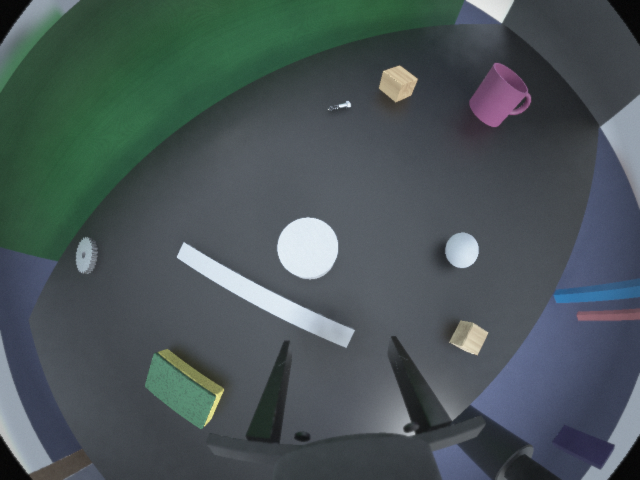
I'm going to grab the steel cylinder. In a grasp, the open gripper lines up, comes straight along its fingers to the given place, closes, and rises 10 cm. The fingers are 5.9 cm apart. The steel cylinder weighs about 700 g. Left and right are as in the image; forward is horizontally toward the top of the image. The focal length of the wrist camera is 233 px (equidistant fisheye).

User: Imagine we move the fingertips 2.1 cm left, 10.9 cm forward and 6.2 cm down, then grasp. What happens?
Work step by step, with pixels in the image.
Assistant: Open fingertips: (279, 209) and (343, 208)
Their height above the table: 4.6 cm
Way in: clear.
Between the pads: nothing. They close 1.9 cm to the side of it.
Answer: The fingers miss it, and close on air.

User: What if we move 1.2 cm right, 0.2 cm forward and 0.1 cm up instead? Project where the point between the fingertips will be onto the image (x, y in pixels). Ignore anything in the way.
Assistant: (361, 346)

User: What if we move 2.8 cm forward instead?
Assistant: (340, 303)

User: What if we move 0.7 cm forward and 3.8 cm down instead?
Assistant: (336, 327)

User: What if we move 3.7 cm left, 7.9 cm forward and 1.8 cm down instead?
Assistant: (285, 228)
